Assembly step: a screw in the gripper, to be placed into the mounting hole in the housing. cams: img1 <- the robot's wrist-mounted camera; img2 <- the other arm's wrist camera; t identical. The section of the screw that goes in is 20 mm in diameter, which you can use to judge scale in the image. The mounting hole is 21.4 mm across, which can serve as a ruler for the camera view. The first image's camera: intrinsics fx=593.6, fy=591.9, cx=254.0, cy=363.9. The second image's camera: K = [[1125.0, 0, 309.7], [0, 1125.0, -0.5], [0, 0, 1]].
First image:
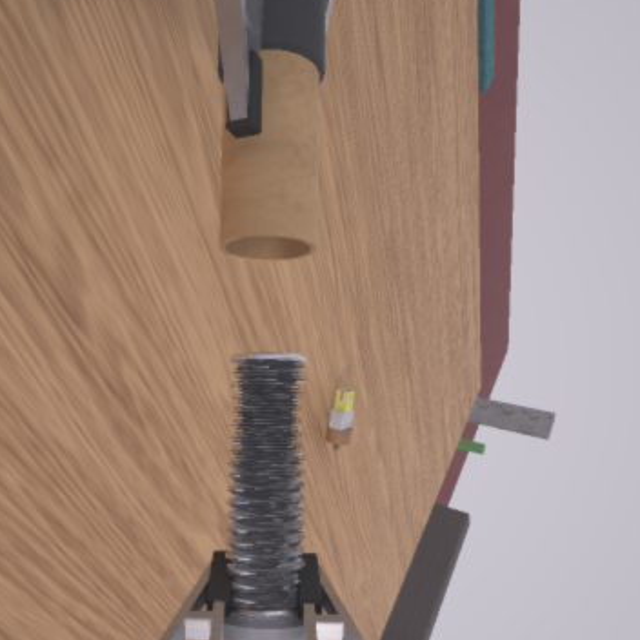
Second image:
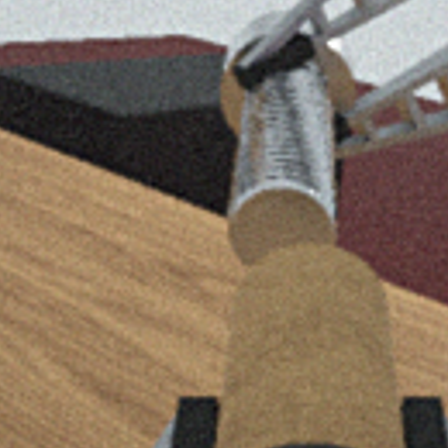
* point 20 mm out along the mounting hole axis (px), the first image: [266, 328]
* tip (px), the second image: [281, 233]
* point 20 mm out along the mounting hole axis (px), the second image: [310, 244]
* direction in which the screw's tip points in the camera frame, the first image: [0.02, -1.00, 0.08]
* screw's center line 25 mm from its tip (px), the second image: [284, 168]
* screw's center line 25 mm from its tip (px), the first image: [266, 455]
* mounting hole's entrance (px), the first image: [268, 249]
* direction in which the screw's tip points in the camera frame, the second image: [0.00, 0.32, -0.95]
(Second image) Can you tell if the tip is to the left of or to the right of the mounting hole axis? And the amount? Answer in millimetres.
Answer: 5 mm left
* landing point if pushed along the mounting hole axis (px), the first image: [270, 254]
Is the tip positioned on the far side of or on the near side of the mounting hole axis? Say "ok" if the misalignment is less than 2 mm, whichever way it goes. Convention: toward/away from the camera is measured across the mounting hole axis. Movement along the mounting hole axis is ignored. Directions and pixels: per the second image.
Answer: ok
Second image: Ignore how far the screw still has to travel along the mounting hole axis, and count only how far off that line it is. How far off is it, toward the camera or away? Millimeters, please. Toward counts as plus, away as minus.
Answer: -2 mm
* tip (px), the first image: [268, 355]
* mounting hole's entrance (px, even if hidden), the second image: [310, 312]
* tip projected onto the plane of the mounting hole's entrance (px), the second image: [277, 320]
